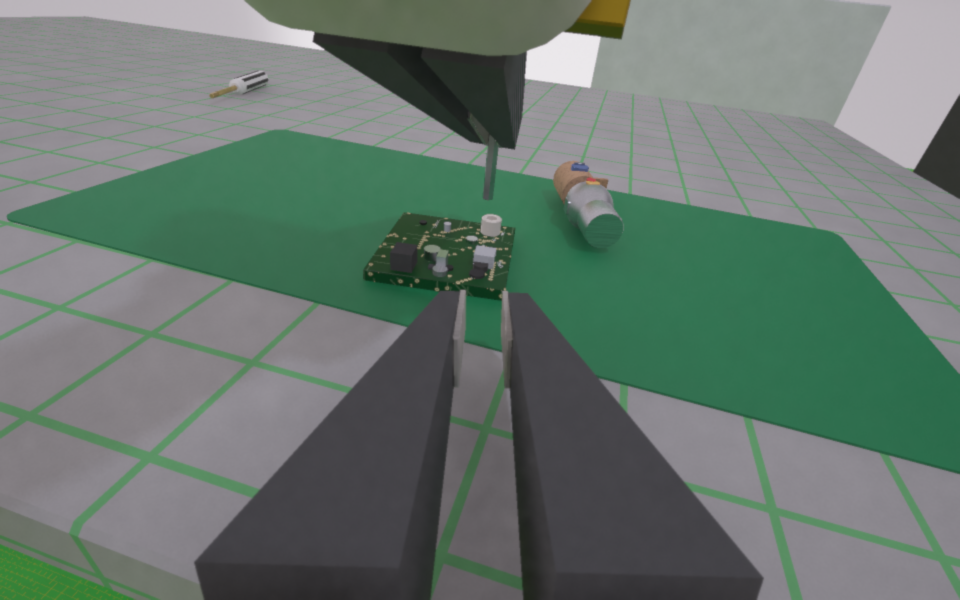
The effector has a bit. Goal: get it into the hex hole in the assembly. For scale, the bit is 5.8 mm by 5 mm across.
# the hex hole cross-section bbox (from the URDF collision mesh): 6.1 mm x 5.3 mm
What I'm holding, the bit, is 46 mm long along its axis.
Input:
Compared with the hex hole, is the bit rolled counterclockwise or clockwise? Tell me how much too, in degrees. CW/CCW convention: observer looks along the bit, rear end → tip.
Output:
Unclear from this view: somewhere between 15° clockwise and 26° counterclockwise. A closer look or another angle would help.
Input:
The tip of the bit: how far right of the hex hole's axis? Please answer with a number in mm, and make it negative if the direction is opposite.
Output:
-3.3
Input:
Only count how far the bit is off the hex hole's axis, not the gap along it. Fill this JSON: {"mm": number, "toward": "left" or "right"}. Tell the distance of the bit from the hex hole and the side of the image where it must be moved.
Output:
{"mm": 3.3, "toward": "right"}
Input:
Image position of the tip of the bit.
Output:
(487, 198)
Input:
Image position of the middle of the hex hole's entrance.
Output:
(491, 218)
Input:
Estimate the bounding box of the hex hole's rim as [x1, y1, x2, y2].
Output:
[486, 215, 497, 220]
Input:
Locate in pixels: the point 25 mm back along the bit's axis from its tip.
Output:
(492, 148)
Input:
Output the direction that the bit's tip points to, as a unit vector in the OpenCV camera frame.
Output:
[-0.09, 0.83, 0.54]
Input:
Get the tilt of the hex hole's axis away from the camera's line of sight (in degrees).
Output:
67°
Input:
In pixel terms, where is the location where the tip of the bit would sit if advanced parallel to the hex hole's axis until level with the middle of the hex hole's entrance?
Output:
(485, 218)
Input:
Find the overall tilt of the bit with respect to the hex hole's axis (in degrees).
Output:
0°
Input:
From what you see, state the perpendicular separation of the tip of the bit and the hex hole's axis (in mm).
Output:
3.7 mm
